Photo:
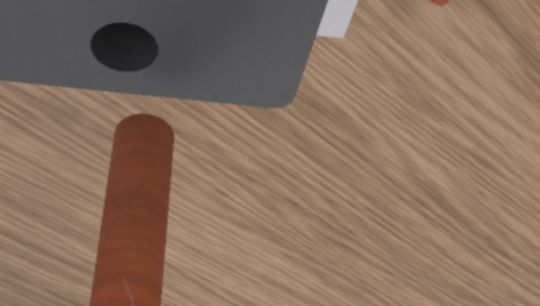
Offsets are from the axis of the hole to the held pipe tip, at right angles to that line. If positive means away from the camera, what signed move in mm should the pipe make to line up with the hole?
-4.3 mm
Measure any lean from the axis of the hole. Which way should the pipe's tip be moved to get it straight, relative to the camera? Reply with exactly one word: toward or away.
toward
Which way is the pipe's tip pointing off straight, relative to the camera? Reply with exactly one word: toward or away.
away
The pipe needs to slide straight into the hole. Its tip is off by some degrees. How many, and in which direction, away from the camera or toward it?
7.3 degrees, away from the camera.
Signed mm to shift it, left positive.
4.7 mm
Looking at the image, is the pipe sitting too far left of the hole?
No
